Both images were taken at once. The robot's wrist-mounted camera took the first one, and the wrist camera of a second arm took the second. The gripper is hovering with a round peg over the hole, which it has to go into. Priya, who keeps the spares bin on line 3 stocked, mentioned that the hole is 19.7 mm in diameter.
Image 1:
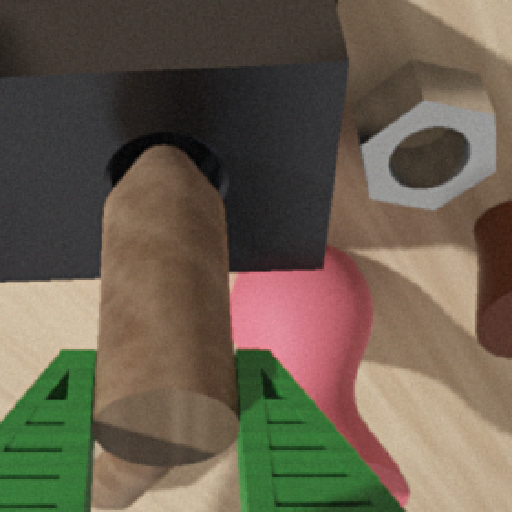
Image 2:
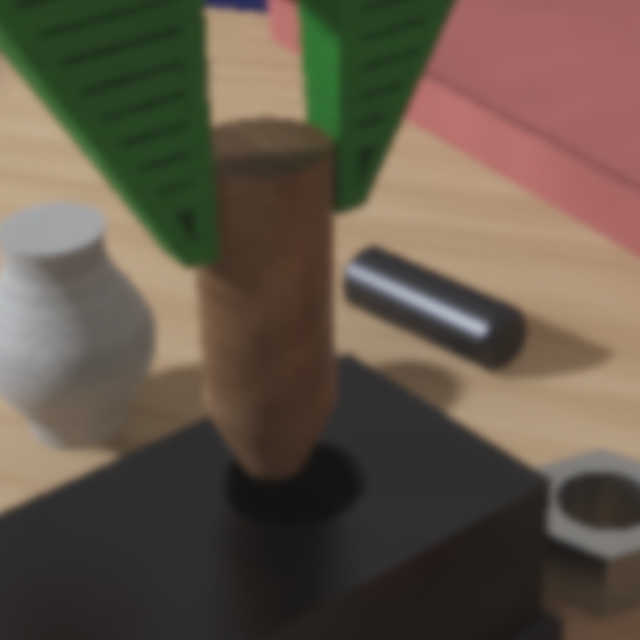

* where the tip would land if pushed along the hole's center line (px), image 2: (273, 467)
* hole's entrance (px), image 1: (166, 182)
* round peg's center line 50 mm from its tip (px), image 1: (166, 419)
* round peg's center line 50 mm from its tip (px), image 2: (259, 159)
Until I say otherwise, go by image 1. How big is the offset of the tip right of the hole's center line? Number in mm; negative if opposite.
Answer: -0.4
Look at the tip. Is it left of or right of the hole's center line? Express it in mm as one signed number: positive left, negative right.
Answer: 0.4
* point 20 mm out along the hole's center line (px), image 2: (287, 369)
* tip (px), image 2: (273, 461)
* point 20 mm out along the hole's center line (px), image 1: (167, 266)
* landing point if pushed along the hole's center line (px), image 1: (164, 161)
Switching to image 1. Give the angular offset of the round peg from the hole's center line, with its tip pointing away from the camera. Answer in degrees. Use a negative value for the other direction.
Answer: -1
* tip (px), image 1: (164, 166)
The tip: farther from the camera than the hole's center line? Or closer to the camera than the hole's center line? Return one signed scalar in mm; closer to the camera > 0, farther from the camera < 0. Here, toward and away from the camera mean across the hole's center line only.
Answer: 4.6
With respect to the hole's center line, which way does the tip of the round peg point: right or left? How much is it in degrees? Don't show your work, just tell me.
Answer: 0°
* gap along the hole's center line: 1.3 mm
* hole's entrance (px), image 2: (293, 481)
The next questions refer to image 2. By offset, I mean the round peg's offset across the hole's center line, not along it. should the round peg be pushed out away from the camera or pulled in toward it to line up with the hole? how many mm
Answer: pulled in toward the camera, 3.6 mm
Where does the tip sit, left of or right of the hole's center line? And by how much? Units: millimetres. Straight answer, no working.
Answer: left, 2.8 mm
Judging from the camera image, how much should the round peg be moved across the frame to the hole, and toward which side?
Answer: 2.8 mm toward the right
